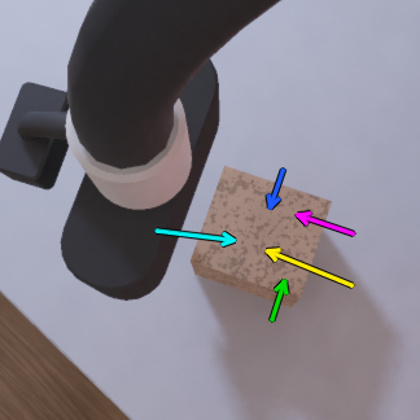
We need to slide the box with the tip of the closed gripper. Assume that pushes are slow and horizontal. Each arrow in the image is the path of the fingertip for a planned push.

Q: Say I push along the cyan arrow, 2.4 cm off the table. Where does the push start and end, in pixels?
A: From (157, 230) to (233, 240)

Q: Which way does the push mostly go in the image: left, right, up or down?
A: right

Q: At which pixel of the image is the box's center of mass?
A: (259, 240)

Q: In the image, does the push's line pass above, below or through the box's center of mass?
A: Through it

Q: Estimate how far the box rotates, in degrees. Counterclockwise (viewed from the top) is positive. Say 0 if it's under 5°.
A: 0
